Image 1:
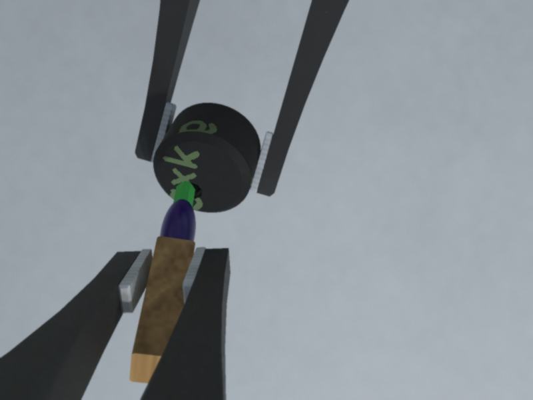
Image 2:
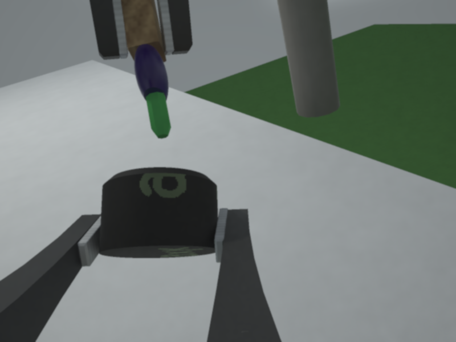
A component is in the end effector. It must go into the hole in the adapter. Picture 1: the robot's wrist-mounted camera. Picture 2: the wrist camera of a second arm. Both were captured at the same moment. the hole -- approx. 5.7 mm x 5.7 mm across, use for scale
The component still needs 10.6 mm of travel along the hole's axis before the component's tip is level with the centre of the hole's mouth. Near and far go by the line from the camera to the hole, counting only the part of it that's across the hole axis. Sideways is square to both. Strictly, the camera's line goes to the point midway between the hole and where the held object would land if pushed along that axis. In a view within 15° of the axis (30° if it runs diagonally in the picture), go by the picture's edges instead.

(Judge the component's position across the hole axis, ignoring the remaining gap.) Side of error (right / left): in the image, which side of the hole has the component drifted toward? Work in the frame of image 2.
Left
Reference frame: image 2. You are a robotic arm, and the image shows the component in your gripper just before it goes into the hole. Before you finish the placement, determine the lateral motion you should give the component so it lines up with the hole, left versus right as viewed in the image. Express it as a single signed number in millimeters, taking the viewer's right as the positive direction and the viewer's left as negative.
+2.2 mm
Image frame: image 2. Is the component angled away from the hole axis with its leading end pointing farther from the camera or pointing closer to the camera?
Closer
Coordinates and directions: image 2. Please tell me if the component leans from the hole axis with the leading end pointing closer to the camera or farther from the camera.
Closer
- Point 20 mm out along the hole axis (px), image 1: (172, 236)
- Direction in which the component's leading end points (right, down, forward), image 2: [0.21, 0.93, -0.29]
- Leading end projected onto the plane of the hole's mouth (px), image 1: (196, 162)
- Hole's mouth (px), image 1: (192, 190)
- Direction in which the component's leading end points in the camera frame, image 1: [-0.01, -0.66, 0.75]
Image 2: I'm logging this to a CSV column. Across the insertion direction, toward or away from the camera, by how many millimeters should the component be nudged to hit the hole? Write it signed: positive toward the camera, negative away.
-10.8
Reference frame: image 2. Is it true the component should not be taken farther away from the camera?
No
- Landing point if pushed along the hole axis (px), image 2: (162, 175)
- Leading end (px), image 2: (162, 136)
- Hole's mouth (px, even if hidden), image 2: (170, 185)
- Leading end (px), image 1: (186, 184)
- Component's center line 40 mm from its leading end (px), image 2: (139, 11)
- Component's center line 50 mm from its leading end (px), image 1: (157, 348)
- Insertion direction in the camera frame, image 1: [0.16, -0.62, 0.76]
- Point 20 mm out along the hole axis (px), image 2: (170, 120)
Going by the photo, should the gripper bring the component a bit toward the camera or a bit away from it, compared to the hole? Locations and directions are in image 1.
A bit away from the camera, 10.8 mm.
